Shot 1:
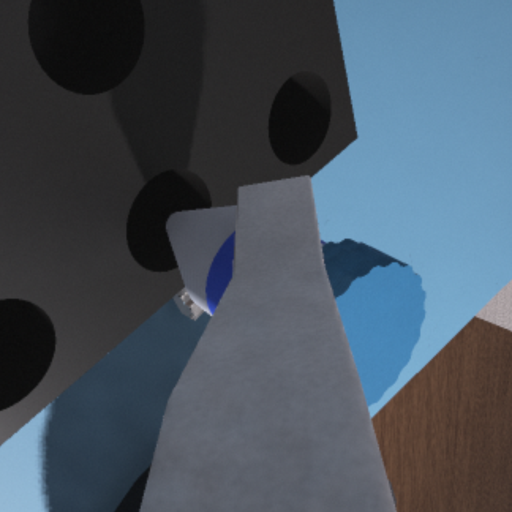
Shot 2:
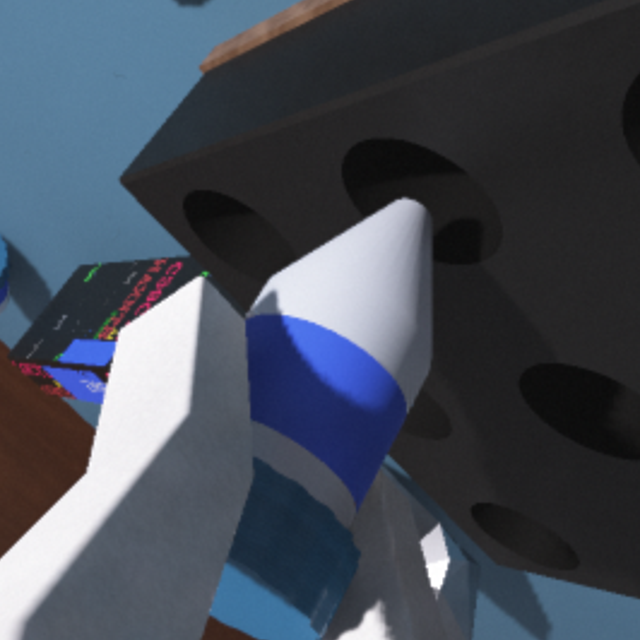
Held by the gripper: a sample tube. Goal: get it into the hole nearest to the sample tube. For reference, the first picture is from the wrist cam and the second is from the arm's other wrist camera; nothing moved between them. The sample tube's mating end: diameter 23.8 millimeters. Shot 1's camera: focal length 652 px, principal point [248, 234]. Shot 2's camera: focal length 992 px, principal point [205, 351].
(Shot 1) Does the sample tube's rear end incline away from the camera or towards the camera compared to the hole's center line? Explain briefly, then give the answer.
Leading end at [177, 223]
50 mm back along its center line: [329, 320]
If it were straight, that would be at [350, 301]
The difference has a component of 10.1 px towards the camera
At about 2.96 px/mm, that's 10.1 / 2.96 = 3.4 mm
Its rear end leans asin(3.4 / 50) = 4° that way, so its leading end points away from the camera
=> Towards
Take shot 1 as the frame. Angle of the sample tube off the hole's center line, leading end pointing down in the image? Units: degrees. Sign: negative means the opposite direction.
-5
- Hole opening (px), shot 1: [171, 221]
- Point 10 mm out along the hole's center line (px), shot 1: [199, 233]
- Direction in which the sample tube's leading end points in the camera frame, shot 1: [-0.61, -0.35, 0.71]
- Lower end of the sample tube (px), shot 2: [411, 214]
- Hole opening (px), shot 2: [419, 204]
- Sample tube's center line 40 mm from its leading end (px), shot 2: [279, 445]
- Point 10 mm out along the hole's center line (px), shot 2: [383, 257]
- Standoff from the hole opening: 2.0 mm
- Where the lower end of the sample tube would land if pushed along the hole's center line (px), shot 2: [418, 204]
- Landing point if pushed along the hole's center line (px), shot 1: [171, 221]
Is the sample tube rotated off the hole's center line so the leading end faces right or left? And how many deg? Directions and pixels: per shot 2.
Left, 3 degrees
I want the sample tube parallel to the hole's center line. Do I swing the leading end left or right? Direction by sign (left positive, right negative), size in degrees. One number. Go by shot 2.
-3
